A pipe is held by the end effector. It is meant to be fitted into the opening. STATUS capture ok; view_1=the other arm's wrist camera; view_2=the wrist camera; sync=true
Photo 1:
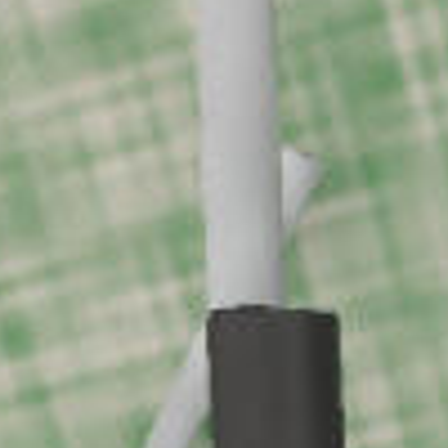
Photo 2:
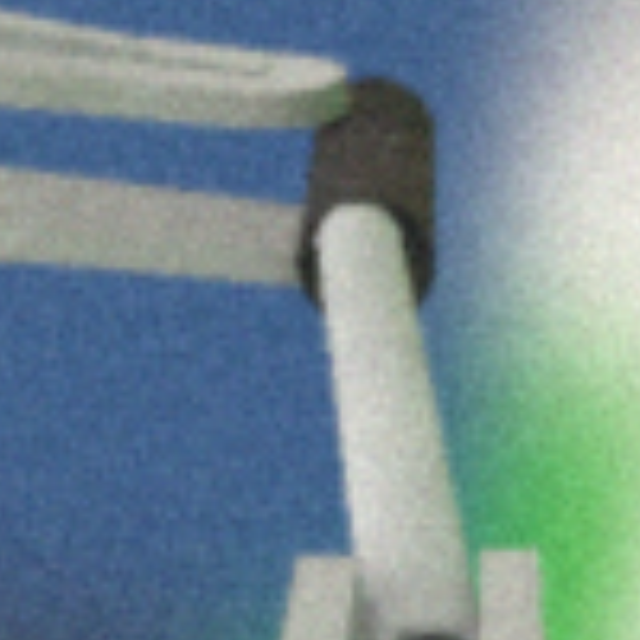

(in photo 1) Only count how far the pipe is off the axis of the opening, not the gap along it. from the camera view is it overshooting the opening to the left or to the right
to the left
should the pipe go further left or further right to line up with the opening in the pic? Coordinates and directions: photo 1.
further right
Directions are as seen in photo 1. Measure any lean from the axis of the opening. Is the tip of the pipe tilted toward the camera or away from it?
toward
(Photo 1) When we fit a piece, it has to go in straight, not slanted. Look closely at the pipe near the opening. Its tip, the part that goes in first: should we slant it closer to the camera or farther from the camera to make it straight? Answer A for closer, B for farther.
B
